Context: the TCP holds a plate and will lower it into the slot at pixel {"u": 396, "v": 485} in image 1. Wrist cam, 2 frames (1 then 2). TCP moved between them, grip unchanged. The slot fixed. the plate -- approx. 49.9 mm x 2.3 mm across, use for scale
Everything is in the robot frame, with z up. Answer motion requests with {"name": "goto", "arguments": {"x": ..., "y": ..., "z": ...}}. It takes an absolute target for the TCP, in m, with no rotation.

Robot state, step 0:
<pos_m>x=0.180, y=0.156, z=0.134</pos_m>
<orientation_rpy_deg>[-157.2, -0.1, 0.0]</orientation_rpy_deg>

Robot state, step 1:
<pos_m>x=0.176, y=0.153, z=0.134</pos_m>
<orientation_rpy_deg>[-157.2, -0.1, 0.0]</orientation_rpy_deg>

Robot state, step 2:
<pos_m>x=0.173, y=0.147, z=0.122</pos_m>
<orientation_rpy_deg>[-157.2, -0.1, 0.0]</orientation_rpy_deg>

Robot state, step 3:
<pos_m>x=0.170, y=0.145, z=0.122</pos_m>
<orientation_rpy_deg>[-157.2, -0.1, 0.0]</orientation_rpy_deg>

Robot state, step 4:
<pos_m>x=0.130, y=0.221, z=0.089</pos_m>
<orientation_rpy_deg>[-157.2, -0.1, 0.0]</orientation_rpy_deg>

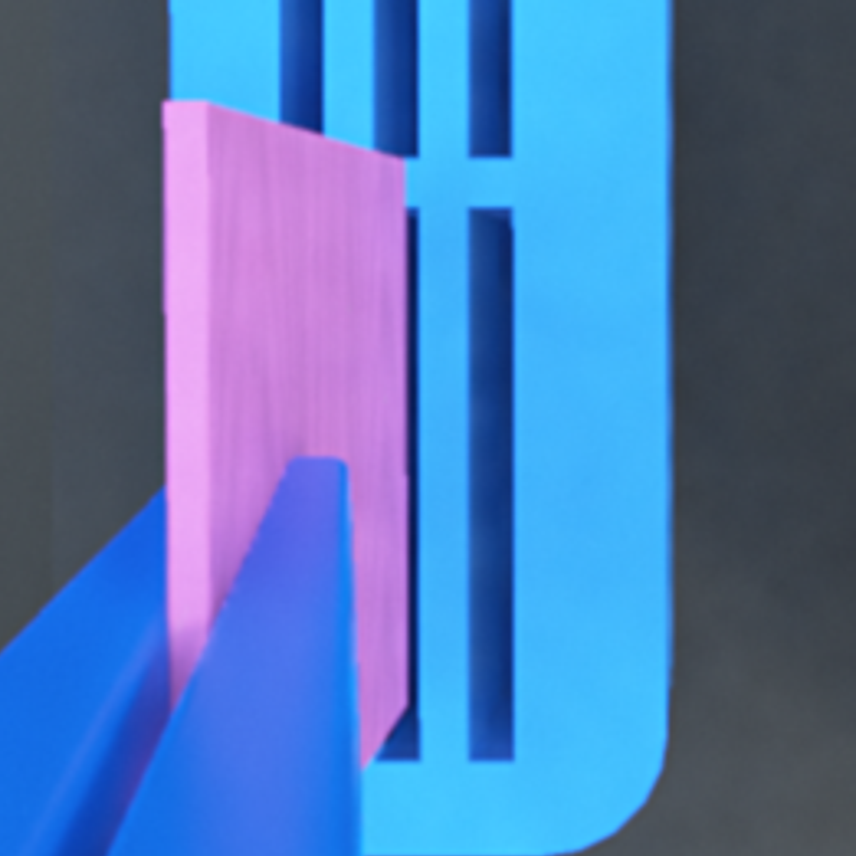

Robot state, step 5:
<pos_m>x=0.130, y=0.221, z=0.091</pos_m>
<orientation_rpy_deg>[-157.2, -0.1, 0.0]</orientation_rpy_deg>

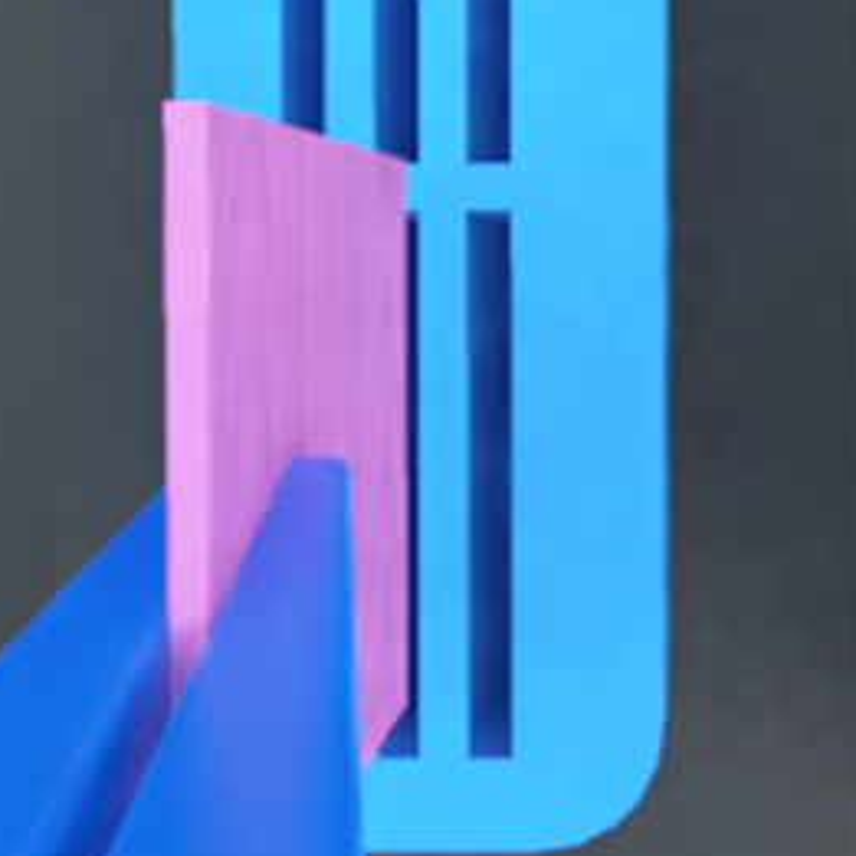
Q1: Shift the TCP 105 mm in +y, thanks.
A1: {"name": "goto", "arguments": {"x": 0.130, "y": 0.326, "z": 0.091}}

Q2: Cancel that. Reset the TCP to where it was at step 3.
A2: {"name": "goto", "arguments": {"x": 0.170, "y": 0.145, "z": 0.122}}
